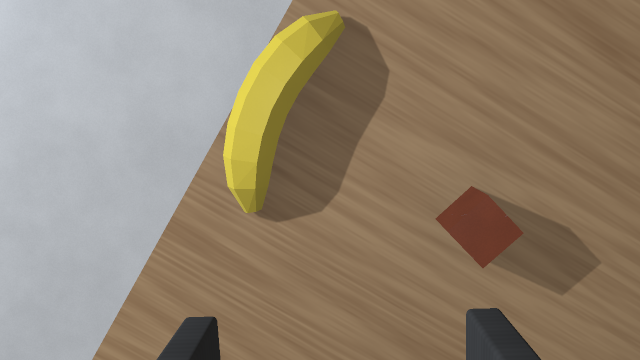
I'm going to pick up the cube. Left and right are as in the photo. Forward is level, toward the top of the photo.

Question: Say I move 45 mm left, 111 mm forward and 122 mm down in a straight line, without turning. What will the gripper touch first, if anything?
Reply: The banana
